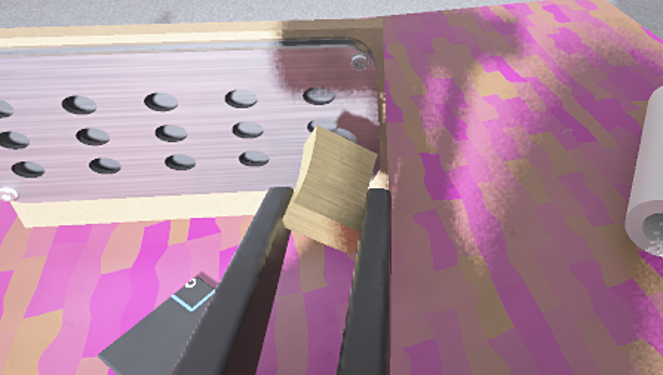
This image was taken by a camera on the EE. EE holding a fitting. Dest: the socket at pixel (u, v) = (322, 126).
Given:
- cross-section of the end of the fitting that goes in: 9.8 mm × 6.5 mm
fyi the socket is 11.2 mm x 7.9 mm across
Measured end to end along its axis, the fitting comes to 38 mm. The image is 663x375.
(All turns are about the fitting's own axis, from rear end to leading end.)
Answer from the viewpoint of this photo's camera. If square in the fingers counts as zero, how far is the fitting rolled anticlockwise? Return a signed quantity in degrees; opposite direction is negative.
-32
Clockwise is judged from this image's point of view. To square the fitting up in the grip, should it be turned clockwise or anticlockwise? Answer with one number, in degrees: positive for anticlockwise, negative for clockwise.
32
